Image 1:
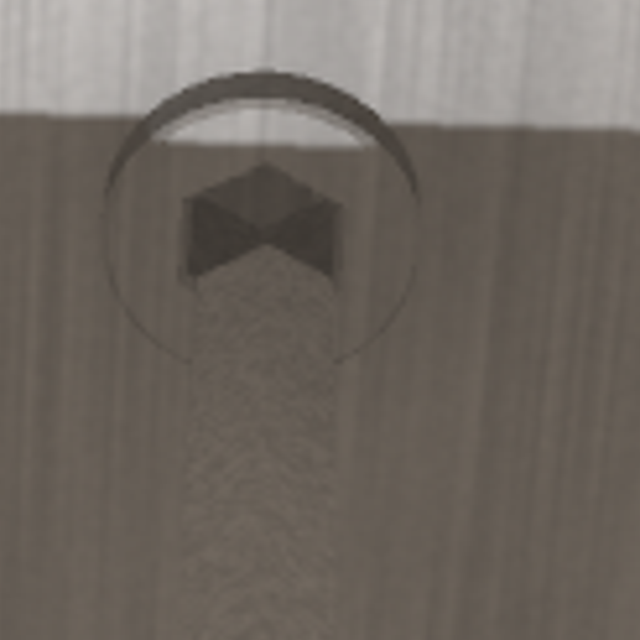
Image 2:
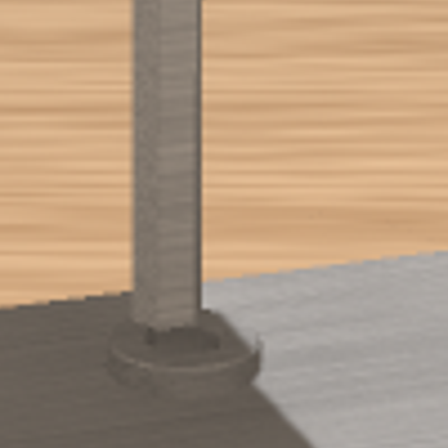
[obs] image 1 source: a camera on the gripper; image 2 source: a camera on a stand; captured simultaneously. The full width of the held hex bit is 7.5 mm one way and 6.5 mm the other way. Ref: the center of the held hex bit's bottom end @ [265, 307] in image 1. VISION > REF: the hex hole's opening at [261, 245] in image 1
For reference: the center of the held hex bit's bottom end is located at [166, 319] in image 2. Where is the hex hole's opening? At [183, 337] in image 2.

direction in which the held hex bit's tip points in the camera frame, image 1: [-0.02, -0.38, 0.93]
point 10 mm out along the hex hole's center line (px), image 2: [184, 245]
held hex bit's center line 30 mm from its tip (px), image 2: [167, 38]
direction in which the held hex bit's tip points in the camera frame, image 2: [-0.02, 0.96, 0.29]
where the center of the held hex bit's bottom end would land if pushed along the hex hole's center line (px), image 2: [166, 340]
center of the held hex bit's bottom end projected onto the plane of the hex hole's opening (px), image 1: [266, 282]

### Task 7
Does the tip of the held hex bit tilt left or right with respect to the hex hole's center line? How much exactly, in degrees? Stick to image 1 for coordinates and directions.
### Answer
0°

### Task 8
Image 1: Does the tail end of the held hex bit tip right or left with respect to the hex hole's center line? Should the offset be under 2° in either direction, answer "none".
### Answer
none

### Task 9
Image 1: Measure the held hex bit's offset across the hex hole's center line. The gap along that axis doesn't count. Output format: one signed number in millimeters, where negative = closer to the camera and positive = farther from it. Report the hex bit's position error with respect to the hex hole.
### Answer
2.0

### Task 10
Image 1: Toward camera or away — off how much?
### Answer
2.0 mm away from the camera.

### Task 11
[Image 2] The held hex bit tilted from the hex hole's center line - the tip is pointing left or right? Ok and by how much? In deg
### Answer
0°

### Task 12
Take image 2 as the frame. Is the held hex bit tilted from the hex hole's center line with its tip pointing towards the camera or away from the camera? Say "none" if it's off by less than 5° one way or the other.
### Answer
none

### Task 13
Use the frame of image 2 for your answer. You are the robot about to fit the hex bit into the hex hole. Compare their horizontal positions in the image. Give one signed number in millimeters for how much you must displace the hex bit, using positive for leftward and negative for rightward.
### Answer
-1.8 mm

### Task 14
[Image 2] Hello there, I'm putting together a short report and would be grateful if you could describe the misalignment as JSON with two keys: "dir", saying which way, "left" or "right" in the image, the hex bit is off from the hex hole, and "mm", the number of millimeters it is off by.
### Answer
{"dir": "left", "mm": 1.8}
